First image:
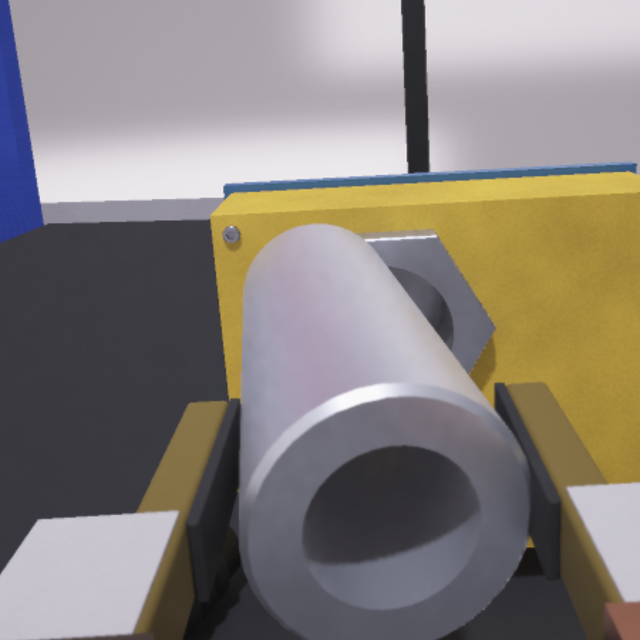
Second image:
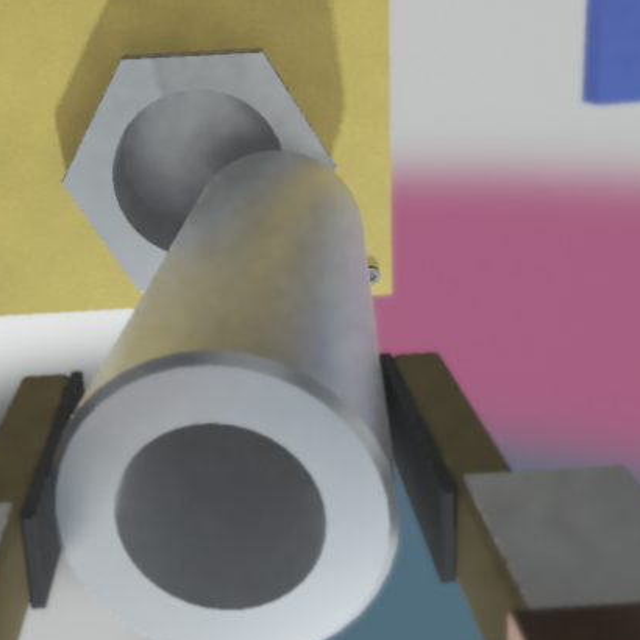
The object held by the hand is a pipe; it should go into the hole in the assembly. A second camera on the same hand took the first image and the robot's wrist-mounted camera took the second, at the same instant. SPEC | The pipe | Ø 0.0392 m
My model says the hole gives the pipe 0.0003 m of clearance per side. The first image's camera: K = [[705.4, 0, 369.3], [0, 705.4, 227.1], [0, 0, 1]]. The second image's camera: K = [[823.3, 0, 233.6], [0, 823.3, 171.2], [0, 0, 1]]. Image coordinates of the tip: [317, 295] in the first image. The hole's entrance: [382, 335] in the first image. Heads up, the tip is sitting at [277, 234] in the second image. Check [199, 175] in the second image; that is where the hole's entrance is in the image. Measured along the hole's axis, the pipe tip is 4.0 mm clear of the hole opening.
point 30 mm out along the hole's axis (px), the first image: [388, 382]
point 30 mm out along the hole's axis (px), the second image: [197, 210]
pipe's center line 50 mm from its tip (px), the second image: [258, 325]
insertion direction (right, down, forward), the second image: [-0.03, -0.22, 0.97]
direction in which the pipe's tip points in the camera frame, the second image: [0.11, -0.24, 0.97]
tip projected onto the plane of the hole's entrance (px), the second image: [275, 229]
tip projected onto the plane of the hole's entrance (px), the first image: [317, 291]
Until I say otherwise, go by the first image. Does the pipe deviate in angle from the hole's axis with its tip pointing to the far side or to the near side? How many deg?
far side, 1°
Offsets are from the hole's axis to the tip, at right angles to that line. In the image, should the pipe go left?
No
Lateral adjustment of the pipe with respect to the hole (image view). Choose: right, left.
Right
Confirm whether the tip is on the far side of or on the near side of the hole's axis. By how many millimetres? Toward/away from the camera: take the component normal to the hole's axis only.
near side, 13.0 mm
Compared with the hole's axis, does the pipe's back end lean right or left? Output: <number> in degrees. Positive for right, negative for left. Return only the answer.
8
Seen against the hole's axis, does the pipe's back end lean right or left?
right
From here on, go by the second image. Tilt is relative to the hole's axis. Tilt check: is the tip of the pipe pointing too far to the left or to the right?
right
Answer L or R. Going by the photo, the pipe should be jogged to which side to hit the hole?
L
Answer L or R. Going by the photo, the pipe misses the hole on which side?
R
